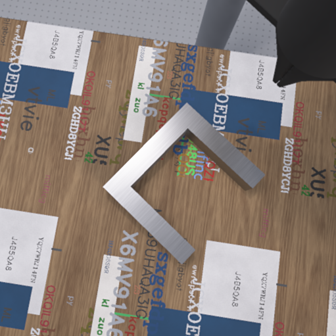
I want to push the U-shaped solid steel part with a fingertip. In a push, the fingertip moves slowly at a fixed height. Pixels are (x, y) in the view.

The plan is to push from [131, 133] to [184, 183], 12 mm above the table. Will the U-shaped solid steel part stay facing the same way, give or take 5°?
Yes.
